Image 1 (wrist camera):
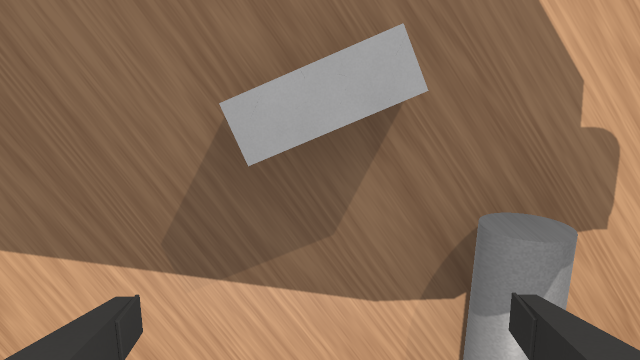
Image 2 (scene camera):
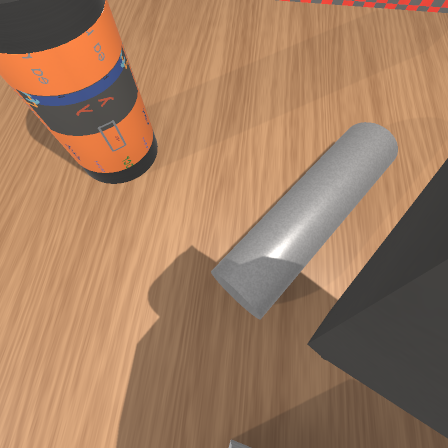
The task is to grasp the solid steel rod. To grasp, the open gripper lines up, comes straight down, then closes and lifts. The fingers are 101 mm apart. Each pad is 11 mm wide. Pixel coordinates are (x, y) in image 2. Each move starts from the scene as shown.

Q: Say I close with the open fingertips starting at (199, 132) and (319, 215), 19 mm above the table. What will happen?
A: A finger hits the solid steel rod on the way in.

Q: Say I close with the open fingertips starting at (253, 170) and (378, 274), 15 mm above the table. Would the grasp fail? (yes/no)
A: no
